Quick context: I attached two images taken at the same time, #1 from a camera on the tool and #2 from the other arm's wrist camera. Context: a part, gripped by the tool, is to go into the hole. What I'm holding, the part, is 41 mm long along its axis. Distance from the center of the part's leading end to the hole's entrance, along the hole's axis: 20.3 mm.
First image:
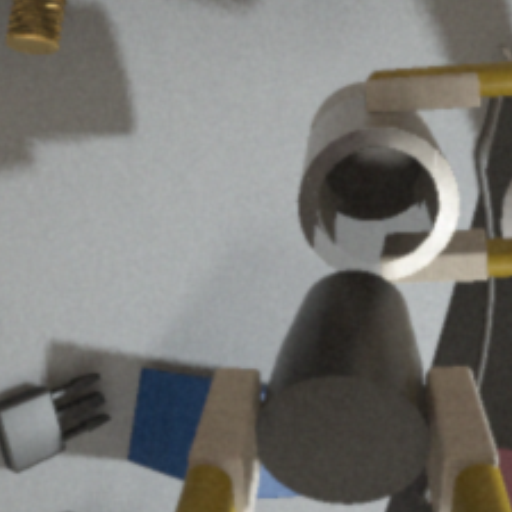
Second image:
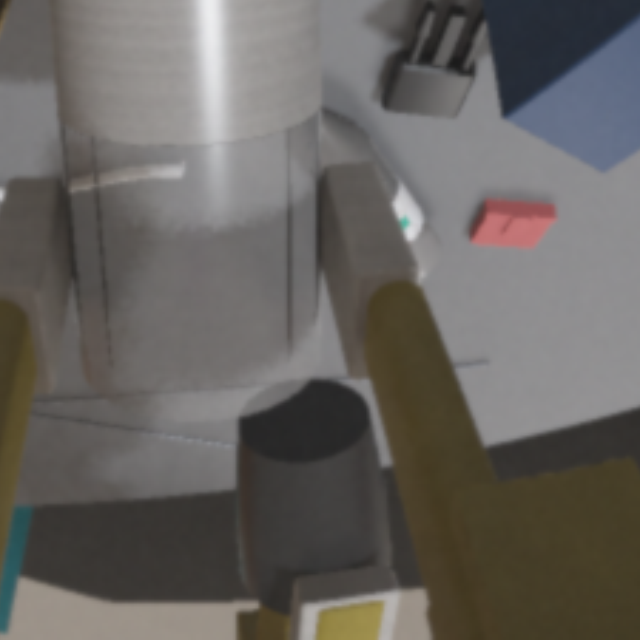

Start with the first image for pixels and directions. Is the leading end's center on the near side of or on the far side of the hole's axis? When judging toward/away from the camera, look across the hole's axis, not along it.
far side

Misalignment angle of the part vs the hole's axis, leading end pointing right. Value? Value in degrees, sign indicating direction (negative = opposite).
4.3

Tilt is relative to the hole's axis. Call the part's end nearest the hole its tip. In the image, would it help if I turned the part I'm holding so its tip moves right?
No

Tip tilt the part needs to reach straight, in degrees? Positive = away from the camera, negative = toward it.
+5.2°

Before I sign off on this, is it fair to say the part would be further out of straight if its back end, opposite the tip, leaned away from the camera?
Yes
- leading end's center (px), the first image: (354,316)
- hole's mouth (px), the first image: (378,206)
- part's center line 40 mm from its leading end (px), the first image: (341,441)
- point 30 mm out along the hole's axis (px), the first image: (386,255)
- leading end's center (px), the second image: (303,418)
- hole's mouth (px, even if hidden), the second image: (200,353)
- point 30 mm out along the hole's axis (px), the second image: (205,491)
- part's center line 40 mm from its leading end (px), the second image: (315,558)
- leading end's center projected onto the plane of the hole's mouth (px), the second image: (305,323)
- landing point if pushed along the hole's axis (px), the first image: (353,278)
